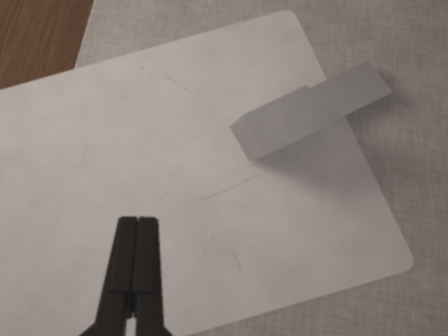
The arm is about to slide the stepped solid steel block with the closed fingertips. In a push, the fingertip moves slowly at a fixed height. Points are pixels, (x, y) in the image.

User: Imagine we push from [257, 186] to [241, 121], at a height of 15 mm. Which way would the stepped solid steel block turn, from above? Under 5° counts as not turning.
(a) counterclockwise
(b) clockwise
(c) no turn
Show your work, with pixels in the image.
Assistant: In the image, it goes mostly up.
The center of mass is at [292, 117].
The push's line passes left of the center of mass.
Pushing up, left of the center of mass, turns it clockwise.
Answer: b
